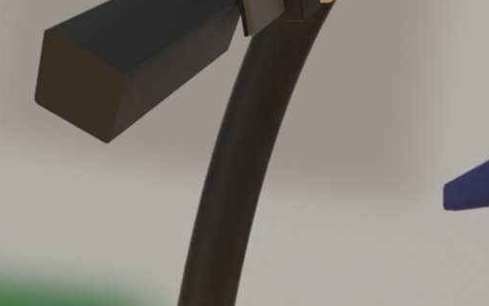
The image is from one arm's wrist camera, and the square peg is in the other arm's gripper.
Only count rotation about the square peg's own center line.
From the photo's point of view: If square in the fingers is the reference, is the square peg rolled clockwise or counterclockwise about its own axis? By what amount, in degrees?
clockwise, 30.9°

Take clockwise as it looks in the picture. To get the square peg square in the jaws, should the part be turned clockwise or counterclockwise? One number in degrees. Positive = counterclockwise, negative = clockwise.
30.9

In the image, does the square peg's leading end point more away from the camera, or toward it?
toward

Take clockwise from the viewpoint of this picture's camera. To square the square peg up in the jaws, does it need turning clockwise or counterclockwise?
counterclockwise

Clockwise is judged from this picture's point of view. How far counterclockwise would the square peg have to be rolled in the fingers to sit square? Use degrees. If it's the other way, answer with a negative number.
30.9
